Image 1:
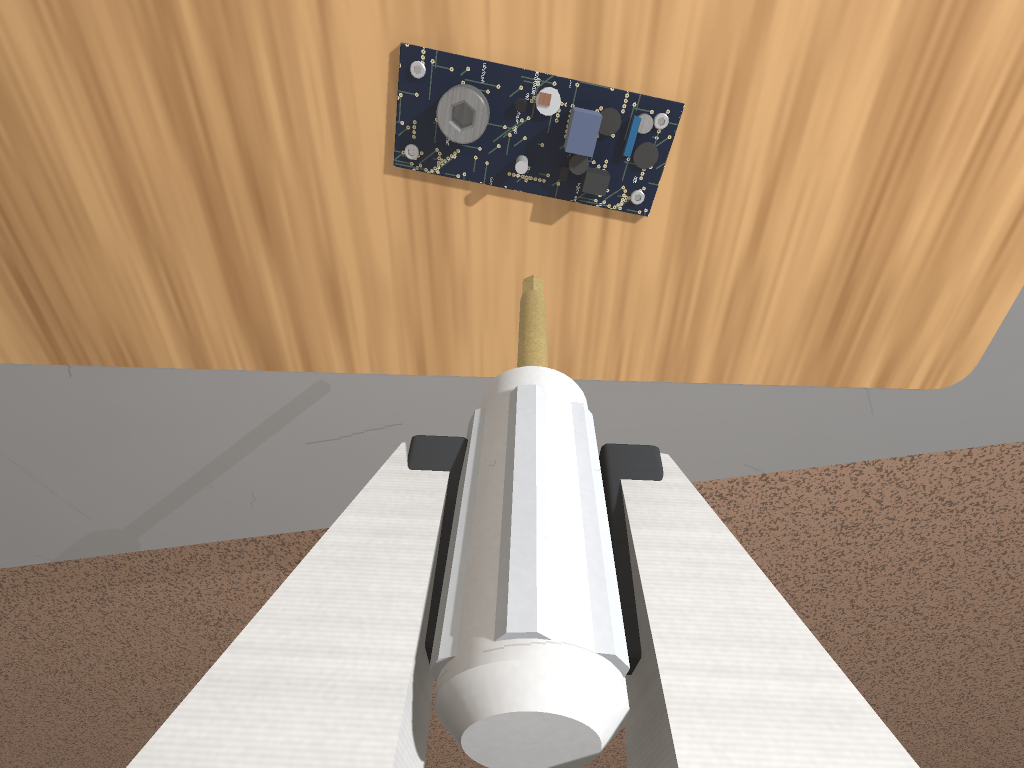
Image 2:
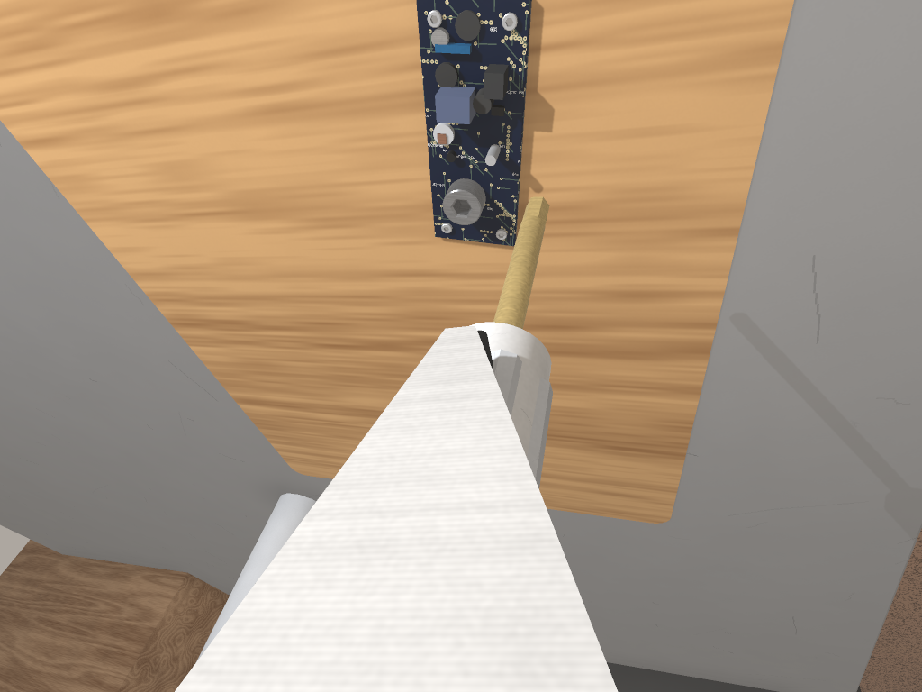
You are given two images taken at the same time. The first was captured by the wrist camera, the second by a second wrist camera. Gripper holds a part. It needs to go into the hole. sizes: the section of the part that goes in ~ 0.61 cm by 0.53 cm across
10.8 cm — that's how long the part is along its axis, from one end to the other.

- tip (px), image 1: (532, 285)
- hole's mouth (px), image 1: (462, 116)
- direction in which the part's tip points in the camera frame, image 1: [0.03, -0.56, 0.83]
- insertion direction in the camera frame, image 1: [0.03, -0.56, 0.83]
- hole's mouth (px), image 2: (461, 208)
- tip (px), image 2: (538, 205)
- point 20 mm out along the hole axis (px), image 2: (447, 240)
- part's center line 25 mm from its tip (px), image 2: (523, 263)
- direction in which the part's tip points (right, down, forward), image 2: [0.24, -0.72, 0.65]
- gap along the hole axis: 36 mm
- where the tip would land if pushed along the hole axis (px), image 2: (553, 143)
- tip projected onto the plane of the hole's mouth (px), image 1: (533, 237)
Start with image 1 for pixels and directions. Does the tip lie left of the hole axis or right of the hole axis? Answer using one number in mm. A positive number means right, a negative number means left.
21
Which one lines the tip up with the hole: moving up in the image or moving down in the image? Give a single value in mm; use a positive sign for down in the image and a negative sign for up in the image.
-35
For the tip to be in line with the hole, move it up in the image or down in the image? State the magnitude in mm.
35 mm up
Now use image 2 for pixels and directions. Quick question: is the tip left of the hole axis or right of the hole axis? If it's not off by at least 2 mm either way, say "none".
right
